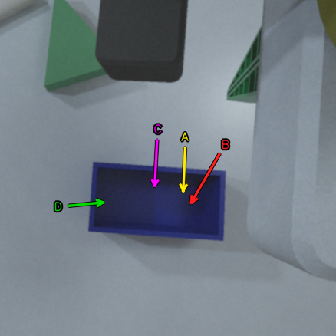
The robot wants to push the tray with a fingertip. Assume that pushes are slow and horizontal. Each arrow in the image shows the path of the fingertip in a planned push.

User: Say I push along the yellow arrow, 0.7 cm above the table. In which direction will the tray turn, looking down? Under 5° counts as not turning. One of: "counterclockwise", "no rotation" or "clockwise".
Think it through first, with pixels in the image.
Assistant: The push goes from (185, 147) to (183, 190).
In the image, it goes mostly down.
The center of mass is at (152, 198).
The push's line passes right of the center of mass.
Pushing down, right of the center of mass, turns it clockwise.
Answer: clockwise
